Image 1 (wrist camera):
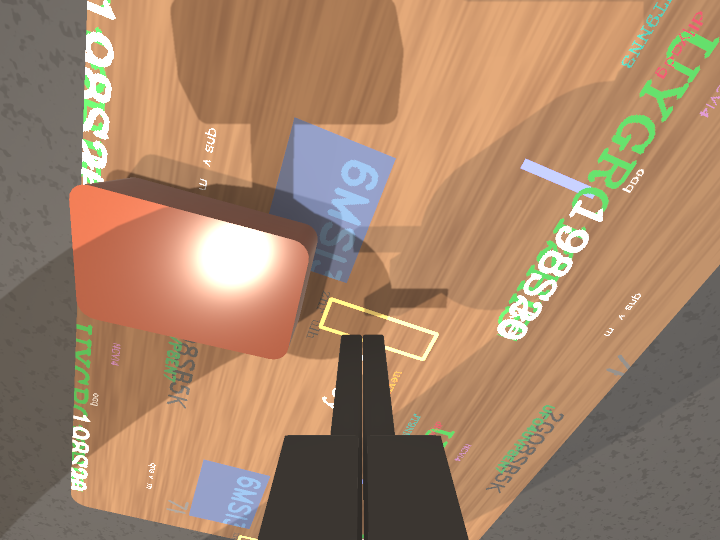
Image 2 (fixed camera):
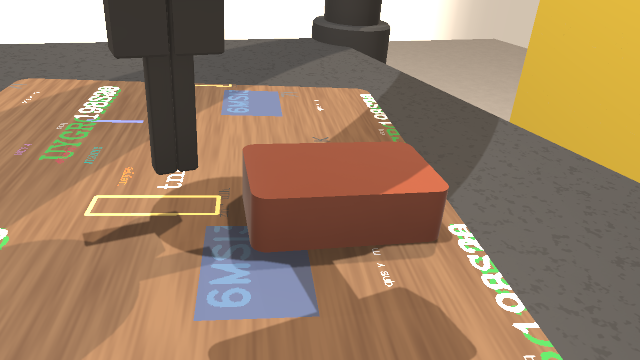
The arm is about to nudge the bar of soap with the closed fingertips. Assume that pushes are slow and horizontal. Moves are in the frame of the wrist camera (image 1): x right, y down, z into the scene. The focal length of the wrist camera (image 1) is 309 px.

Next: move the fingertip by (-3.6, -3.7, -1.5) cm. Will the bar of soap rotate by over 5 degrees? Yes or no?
Yes

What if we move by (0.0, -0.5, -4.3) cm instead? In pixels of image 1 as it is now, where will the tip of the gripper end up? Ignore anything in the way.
(363, 361)
